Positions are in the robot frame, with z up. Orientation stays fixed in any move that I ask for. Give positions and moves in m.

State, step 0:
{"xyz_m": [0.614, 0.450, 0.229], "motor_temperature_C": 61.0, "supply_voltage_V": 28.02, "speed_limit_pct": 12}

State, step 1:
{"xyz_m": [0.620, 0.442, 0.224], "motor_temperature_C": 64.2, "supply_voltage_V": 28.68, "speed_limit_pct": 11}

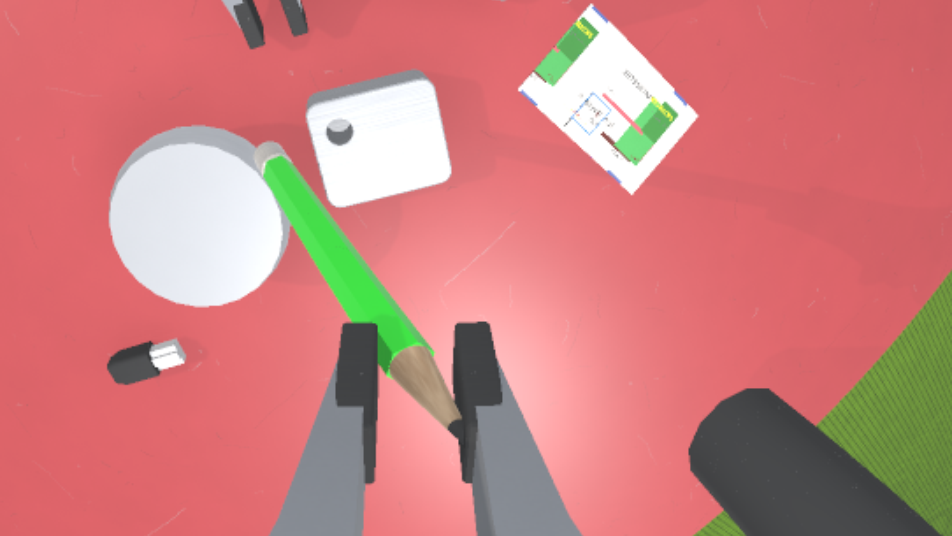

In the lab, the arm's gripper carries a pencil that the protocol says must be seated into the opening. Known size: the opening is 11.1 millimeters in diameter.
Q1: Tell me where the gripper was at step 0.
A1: [0.614, 0.450, 0.229]
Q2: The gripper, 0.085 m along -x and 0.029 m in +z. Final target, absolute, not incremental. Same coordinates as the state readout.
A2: [0.535, 0.442, 0.253]
